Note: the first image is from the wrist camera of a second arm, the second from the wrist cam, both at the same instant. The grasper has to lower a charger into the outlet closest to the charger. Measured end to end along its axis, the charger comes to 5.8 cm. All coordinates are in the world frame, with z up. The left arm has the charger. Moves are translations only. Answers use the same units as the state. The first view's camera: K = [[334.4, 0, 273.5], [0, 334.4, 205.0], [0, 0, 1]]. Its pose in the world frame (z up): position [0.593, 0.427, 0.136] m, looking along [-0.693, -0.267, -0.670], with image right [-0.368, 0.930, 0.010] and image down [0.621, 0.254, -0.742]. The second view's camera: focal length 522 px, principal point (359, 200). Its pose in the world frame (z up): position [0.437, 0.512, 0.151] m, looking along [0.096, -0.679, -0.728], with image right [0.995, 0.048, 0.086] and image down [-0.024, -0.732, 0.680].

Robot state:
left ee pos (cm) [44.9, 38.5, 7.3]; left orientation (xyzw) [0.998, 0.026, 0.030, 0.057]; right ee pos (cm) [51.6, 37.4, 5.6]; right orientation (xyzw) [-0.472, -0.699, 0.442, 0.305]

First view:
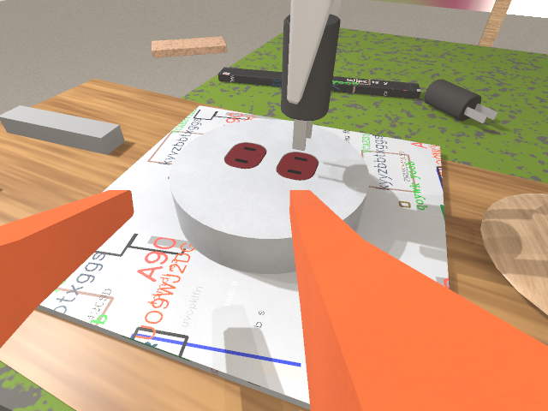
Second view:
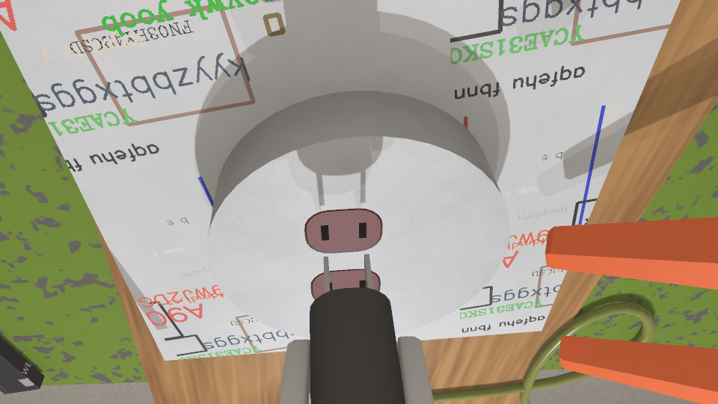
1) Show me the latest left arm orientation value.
[0.998, 0.026, 0.030, 0.057]
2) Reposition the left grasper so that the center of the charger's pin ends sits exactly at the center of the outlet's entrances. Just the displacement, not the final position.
[0.0, -0.1, -1.4]
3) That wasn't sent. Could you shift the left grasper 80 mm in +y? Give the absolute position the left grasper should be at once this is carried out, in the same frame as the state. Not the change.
[44.9, 46.5, 7.3]
